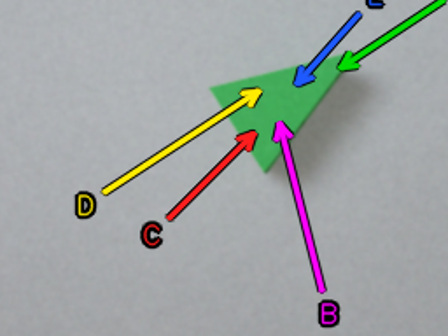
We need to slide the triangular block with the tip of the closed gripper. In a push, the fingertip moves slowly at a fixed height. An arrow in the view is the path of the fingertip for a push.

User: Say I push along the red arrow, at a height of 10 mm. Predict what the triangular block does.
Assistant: It slides along with almost no turn.
